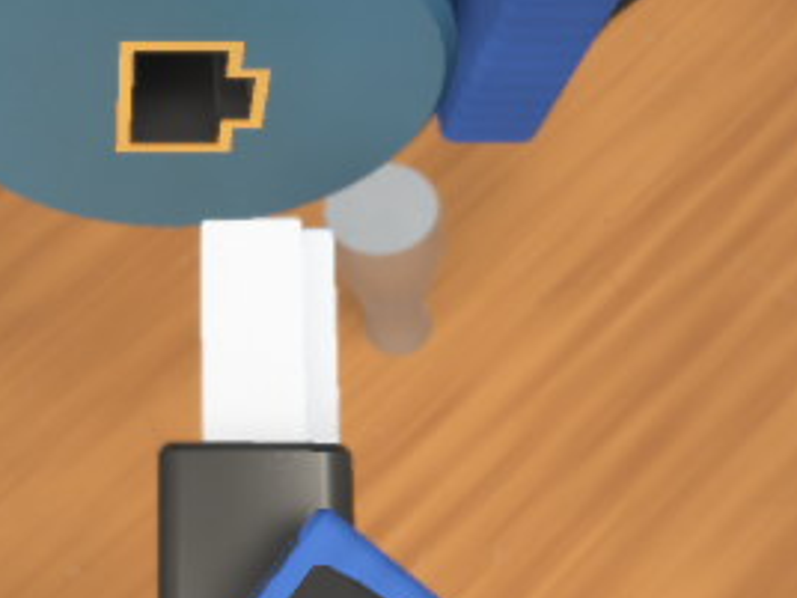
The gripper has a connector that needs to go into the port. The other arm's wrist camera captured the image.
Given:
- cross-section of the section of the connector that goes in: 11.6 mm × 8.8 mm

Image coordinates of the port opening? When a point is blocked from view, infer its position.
(177, 98)

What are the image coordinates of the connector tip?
(252, 236)

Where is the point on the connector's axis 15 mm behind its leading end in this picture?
(256, 451)

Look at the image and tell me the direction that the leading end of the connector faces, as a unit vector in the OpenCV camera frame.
[0.02, -0.96, 0.29]

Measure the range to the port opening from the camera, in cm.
11.7 cm

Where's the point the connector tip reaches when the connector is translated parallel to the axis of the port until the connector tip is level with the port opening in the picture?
(242, 98)

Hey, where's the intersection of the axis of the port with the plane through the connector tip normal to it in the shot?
(183, 236)

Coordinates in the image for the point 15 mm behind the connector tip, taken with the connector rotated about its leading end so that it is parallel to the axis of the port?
(268, 432)

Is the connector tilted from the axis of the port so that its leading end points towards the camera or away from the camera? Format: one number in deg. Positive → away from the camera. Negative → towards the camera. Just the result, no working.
-19

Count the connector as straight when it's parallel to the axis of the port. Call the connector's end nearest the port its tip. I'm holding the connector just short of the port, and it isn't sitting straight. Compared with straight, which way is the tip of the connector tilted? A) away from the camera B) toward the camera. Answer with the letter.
B

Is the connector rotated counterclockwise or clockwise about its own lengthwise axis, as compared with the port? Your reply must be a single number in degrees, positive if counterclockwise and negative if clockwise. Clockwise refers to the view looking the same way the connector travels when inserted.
7

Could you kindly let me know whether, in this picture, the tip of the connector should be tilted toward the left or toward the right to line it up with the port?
The tip should be tilted toward the left.

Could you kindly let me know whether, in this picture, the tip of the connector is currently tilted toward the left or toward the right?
The tip is tilted toward the right.

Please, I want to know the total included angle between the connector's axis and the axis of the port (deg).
19
